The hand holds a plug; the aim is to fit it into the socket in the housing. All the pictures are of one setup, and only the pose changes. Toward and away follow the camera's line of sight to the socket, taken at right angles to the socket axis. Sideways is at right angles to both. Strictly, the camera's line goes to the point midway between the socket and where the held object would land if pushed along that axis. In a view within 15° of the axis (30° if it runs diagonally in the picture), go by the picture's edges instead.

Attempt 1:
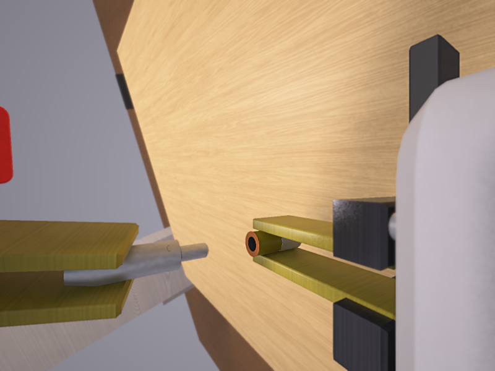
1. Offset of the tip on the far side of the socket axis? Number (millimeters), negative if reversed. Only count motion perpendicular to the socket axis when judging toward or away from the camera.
2.4
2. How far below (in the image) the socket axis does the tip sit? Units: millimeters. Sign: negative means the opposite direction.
-0.7
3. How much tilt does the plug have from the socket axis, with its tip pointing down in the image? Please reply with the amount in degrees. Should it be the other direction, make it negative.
0

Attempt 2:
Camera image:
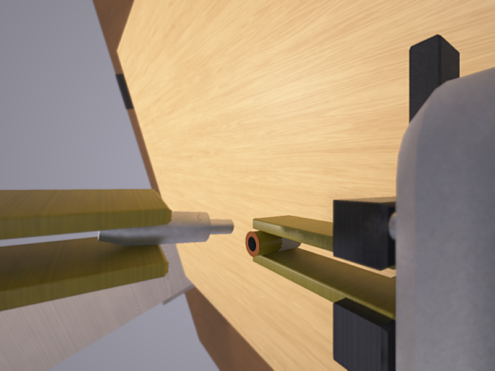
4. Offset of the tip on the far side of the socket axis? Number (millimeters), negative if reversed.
-5.1
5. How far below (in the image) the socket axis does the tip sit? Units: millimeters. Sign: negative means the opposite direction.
-7.7
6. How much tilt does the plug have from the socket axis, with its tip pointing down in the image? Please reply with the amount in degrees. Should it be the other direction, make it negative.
5

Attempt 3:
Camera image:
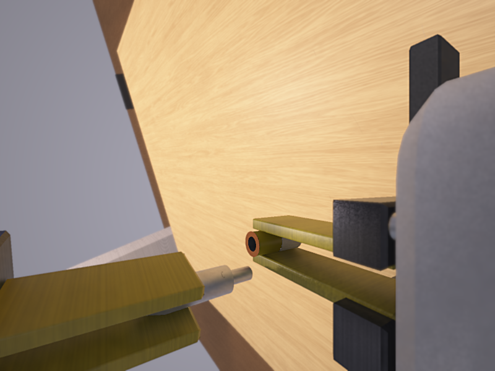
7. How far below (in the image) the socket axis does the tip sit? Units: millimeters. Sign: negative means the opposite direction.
10.7
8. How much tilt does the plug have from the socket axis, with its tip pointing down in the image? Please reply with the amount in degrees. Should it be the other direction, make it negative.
-1

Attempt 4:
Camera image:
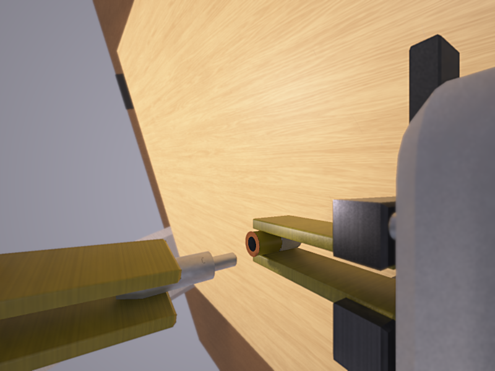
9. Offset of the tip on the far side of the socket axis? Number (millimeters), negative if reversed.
3.6
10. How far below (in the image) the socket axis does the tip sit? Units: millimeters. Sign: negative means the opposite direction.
4.5
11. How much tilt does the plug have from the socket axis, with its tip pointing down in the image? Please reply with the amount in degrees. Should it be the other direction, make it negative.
-2

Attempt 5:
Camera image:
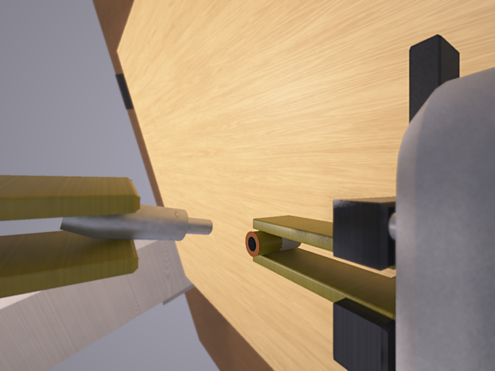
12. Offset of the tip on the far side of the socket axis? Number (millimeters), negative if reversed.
-4.2
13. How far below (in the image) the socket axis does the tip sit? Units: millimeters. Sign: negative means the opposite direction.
-8.4
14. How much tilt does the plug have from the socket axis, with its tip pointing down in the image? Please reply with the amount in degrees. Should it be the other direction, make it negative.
9

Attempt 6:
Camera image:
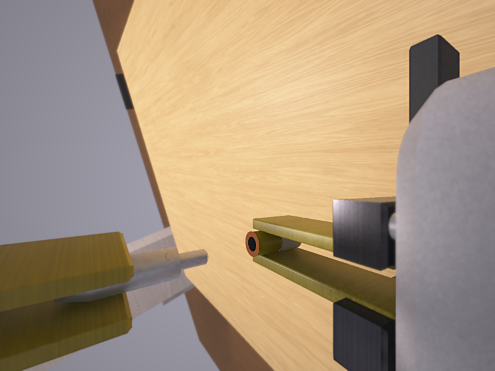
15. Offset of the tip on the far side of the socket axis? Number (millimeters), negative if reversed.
-0.2
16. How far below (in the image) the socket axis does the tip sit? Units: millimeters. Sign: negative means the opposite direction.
1.5
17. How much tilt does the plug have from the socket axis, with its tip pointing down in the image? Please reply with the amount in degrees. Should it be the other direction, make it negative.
-2

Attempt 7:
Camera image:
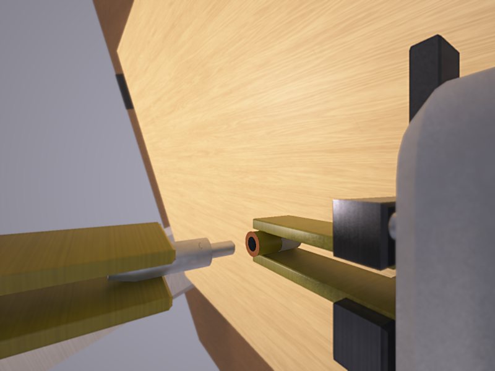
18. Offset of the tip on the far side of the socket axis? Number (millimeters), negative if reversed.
0.0
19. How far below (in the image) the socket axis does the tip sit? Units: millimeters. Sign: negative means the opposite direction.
0.0
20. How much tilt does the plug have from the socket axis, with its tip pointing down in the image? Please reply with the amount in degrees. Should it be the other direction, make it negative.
0

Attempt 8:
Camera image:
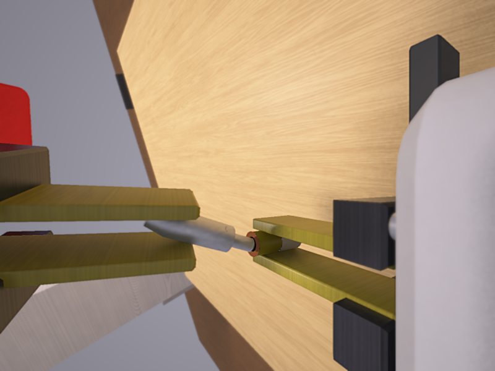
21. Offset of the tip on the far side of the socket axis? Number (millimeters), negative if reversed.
-1.1
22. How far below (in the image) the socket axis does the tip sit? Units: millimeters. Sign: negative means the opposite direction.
0.6
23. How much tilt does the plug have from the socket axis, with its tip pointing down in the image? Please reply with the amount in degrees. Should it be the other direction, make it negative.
21
